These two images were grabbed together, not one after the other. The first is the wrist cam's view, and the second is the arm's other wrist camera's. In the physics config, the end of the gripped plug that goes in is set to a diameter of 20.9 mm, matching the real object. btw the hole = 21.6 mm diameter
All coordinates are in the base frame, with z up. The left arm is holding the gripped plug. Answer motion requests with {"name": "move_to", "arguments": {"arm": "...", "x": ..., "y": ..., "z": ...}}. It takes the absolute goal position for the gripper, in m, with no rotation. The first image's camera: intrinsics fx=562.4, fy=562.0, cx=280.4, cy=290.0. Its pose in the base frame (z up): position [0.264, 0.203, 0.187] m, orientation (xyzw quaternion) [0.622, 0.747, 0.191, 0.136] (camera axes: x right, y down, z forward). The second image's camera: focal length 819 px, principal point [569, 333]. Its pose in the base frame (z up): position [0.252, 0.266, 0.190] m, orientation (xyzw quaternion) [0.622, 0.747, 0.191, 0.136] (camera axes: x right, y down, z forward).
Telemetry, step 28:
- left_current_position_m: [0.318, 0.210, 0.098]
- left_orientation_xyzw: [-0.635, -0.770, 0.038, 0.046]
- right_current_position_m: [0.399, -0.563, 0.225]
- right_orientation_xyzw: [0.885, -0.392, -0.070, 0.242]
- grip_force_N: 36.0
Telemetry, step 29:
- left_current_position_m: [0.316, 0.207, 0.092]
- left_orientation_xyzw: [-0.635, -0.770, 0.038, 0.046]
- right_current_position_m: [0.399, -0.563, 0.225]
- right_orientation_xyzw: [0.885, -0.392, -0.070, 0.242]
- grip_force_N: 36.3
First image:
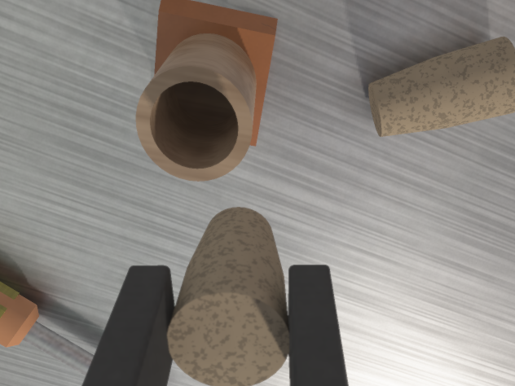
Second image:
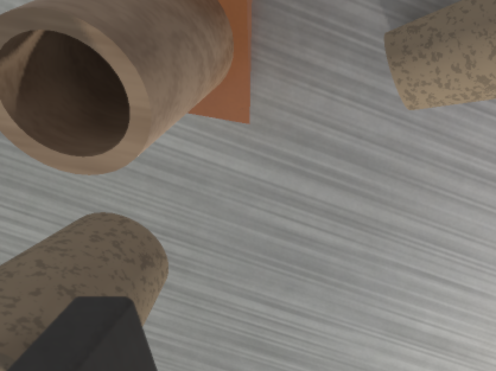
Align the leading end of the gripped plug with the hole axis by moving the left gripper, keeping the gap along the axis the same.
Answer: {"name": "move_to", "arguments": {"arm": "left", "x": 0.298, "y": 0.192, "z": 0.094}}
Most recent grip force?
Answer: 36.3 N
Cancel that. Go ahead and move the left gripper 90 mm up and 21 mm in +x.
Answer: {"name": "move_to", "arguments": {"arm": "left", "x": 0.337, "y": 0.207, "z": 0.182}}
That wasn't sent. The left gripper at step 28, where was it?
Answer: [0.318, 0.210, 0.098]
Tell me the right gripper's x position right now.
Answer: 0.399
